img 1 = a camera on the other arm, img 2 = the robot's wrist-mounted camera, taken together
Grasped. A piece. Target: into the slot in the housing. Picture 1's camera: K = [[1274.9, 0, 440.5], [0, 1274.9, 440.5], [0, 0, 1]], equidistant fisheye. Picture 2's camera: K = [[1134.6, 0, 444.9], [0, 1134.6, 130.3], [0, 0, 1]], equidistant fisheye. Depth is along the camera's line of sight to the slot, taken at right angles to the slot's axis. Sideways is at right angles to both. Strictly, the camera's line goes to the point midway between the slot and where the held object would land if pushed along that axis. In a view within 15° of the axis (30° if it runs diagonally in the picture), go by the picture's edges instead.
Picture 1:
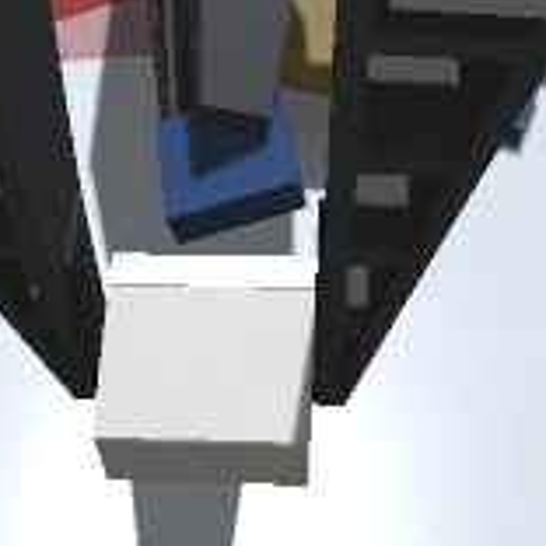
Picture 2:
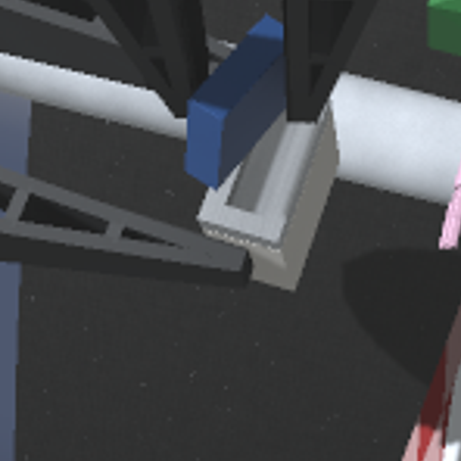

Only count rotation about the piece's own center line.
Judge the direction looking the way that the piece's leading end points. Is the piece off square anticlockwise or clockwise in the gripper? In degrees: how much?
30.4° clockwise
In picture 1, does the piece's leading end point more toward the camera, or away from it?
Toward
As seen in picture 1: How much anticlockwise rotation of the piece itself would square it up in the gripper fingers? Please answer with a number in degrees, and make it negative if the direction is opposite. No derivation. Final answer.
-30.4
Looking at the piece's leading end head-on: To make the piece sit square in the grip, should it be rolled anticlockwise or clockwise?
Clockwise
